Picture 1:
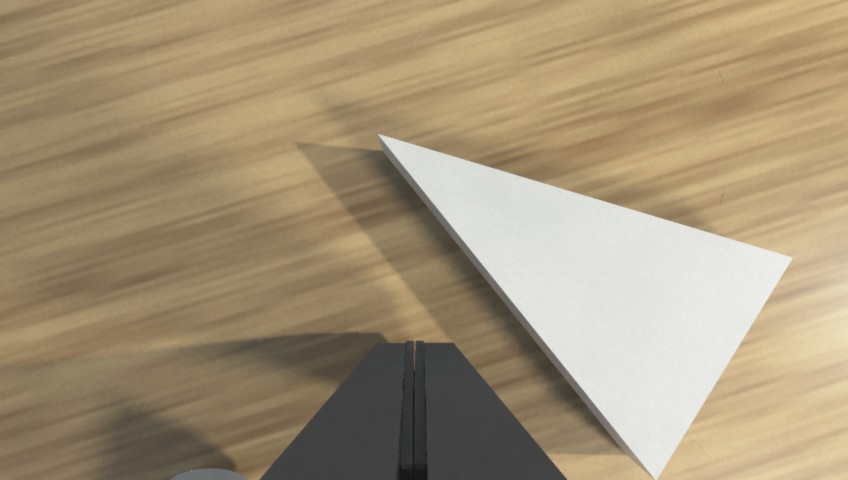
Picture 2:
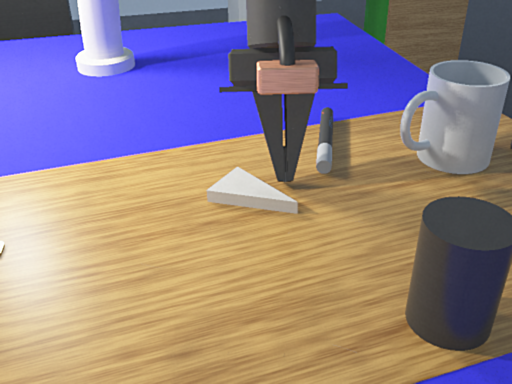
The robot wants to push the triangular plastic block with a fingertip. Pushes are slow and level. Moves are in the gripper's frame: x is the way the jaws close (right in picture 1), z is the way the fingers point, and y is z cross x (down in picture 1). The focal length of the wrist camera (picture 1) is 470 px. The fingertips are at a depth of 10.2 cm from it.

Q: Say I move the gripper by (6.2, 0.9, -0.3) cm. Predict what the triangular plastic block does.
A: It slides, and turns counterclockwise by about 30° (seen from above).
